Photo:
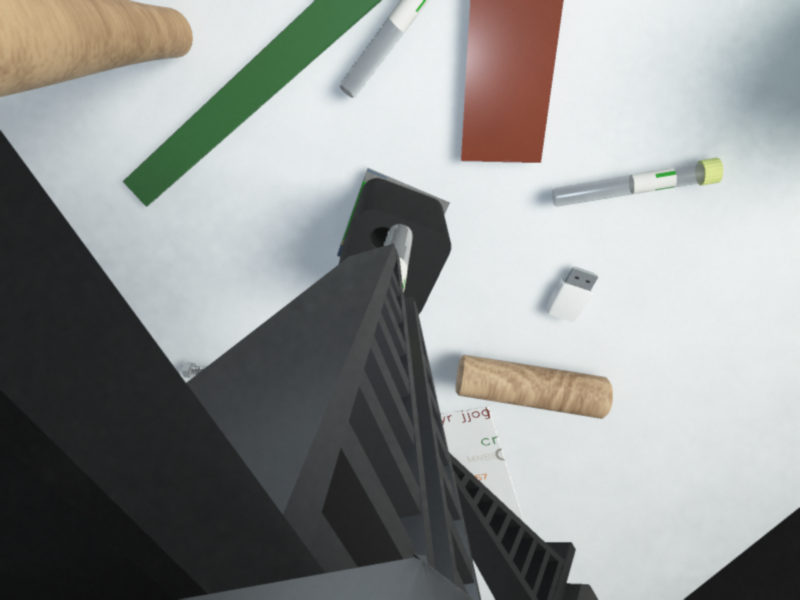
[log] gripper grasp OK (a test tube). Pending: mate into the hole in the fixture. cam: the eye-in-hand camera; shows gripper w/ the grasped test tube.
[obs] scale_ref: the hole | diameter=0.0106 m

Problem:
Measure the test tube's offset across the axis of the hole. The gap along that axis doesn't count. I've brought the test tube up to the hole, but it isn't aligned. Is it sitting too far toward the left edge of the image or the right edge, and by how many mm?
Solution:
The right edge, 7.0 mm

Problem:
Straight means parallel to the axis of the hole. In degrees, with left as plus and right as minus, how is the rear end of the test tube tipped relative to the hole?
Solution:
+4.8°

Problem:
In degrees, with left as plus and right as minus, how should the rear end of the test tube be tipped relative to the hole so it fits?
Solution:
-4.8°

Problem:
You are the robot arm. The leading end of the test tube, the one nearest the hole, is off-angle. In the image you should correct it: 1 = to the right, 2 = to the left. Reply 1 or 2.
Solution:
2

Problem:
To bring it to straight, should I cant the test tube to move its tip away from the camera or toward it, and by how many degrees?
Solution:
Tip toward the camera, 7.3°

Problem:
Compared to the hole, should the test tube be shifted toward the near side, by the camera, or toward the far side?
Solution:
Toward the far side, 15.3 mm.
